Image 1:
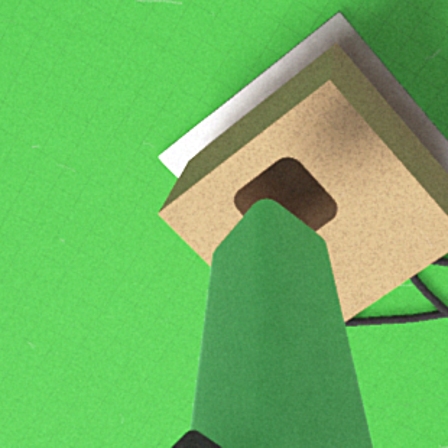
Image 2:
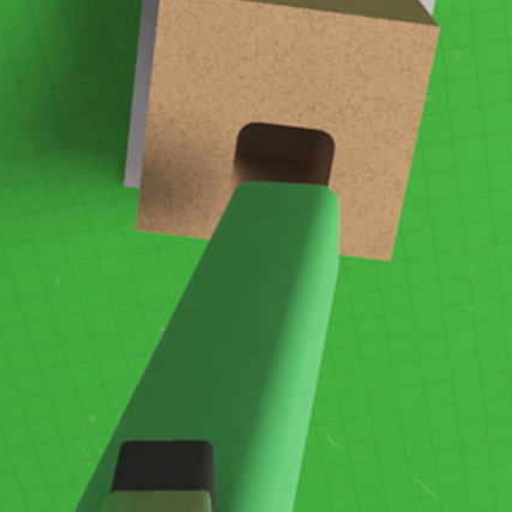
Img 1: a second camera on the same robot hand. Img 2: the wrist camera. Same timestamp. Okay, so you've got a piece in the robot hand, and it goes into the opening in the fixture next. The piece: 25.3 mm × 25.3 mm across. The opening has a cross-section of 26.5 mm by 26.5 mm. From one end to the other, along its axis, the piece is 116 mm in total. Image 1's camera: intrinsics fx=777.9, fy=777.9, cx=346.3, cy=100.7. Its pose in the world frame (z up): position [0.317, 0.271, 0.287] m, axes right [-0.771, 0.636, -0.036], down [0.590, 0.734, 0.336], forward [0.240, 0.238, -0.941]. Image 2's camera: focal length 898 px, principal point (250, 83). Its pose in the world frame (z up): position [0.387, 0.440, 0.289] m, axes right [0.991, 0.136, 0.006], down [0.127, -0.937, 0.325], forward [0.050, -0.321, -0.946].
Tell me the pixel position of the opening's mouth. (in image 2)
(281, 170)
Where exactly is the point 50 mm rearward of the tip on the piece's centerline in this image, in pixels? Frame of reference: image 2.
(246, 349)
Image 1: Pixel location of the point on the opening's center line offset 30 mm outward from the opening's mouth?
(273, 254)
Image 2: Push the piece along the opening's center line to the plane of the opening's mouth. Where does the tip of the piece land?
(281, 176)
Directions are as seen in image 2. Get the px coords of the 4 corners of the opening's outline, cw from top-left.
(239, 119), (338, 131), (322, 220), (226, 208)
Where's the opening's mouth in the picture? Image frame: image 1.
(285, 204)
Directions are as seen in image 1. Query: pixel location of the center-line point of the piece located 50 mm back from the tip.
(274, 345)
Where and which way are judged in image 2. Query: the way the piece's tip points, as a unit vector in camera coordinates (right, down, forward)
[0.19, -0.29, 0.94]
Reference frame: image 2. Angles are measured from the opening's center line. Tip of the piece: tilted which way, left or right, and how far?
11° to the right
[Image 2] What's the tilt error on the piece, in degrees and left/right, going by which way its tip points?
11° right
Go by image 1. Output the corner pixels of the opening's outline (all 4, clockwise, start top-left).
(226, 198), (289, 150), (344, 210), (281, 256)
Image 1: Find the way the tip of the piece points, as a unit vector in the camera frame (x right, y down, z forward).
[-0.12, -0.22, 0.97]
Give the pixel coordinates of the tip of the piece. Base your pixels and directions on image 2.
(286, 229)
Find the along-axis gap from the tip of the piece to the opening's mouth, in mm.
30 mm
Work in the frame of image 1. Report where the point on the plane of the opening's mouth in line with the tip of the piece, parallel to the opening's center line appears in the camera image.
(282, 201)
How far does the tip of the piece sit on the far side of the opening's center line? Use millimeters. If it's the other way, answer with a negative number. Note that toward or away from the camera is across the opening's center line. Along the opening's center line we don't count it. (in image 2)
2
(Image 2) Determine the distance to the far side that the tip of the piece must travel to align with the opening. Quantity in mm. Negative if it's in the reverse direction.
-2
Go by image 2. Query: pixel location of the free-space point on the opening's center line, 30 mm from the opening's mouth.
(286, 223)
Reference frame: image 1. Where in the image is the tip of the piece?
(269, 251)
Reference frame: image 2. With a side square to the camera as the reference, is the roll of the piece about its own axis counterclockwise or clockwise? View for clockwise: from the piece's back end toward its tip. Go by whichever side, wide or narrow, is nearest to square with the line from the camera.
counterclockwise
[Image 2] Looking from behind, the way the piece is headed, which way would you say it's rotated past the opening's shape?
Counterclockwise.
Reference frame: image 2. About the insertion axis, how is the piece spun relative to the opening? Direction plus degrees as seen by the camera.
CCW 9°
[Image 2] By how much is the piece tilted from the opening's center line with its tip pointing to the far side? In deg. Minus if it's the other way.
3
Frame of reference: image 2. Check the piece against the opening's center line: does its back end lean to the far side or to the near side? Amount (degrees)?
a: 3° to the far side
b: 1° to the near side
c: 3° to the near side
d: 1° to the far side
c
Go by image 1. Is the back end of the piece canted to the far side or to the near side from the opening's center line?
near side
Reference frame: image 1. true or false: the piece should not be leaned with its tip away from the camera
true
